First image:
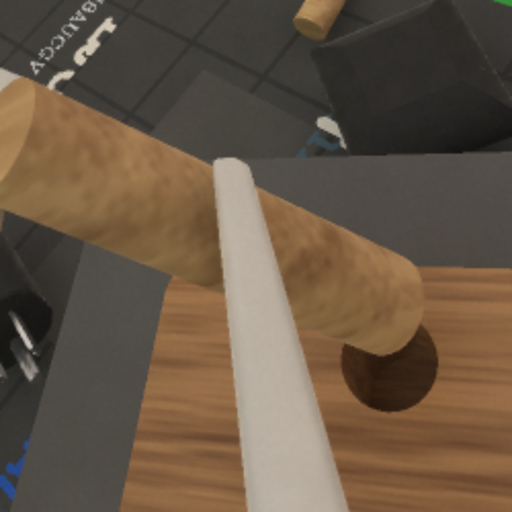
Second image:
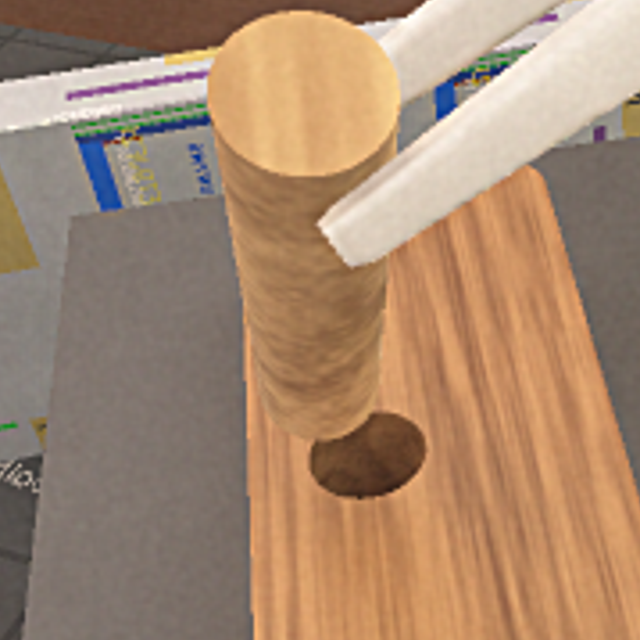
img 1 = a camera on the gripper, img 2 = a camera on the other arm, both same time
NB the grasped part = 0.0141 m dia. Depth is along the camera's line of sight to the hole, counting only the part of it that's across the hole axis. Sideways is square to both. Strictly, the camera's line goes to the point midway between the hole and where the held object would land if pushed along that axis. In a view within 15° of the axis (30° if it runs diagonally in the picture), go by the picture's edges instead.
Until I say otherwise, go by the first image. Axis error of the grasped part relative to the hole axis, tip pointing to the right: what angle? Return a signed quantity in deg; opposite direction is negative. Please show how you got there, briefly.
Tip at (385, 303)
50 mm back along its center line: (108, 183)
If it were straight, that would be at (279, 111)
The difference has a component of 190.8 px to the left
At about 8.78 px/mm, that's 190.8 / 8.78 = 21.7 mm
Its back end leans asin(21.7 / 50) = 26° that way, so its tip points to the right
=> 26
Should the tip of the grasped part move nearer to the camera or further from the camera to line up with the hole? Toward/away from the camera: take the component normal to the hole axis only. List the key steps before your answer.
The first image: tip at (385, 303), hole at (388, 360)
The second image: tip at (319, 383), hole at (367, 453)
Let g be the gap along the axis, d the offset away from the first image's camera, and s the offset to the right in the first image
s ≈ 3.7 mm
In the first image it looks 6.4 mm out along the axis: 0.39 g + 0.92 d - 0.03 s = 6.4
In the second image it looks 9.3 mm out along the axis: 0.68 g - 0.35 d + 0.64 s = 9.3
Solving: g = 11.4 mm, d = 2.3 mm
=> nearer
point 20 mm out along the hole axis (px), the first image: (355, 304)
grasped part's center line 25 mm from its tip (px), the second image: (315, 302)
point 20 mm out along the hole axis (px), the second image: (342, 335)
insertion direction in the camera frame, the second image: [0.02, 0.71, 0.70]
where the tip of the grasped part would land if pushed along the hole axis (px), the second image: (334, 447)
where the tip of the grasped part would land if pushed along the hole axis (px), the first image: (402, 334)
